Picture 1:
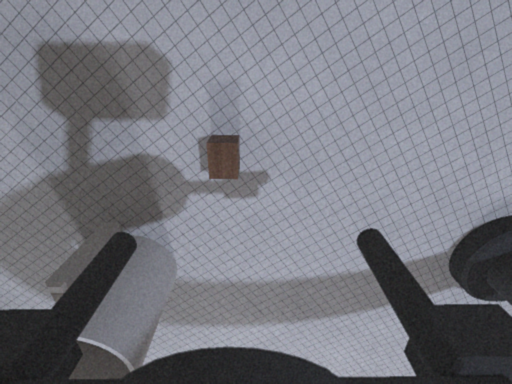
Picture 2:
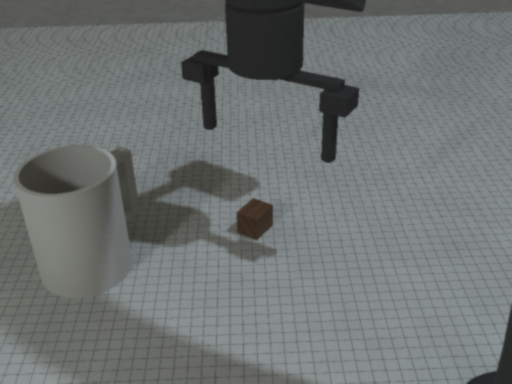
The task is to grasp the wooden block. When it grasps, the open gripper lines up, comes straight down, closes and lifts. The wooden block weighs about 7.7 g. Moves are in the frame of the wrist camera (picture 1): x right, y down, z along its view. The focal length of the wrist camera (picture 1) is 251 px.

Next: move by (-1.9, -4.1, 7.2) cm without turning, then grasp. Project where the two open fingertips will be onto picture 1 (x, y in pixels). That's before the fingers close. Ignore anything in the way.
(158, 166) and (290, 164)

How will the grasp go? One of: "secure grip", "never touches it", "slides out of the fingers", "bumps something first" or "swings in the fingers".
secure grip

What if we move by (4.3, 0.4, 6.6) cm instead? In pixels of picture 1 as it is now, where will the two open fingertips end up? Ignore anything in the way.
(241, 228) and (379, 226)

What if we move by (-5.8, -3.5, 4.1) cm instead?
(75, 170) and (234, 168)
